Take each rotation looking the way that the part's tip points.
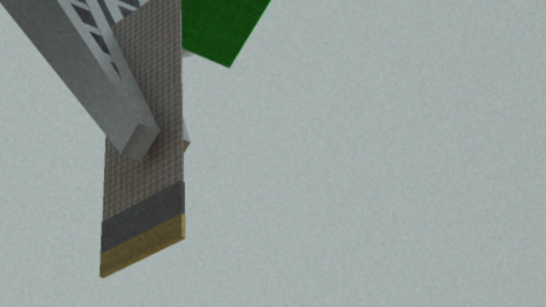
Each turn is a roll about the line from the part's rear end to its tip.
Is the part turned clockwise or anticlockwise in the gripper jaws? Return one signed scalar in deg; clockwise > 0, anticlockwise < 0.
-13
